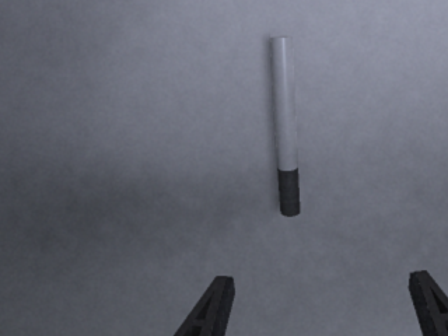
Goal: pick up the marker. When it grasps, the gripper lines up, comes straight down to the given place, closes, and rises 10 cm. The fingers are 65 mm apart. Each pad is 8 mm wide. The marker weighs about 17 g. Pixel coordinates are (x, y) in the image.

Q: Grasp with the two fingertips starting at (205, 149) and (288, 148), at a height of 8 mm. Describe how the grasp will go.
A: A finger hits the marker on the way in.
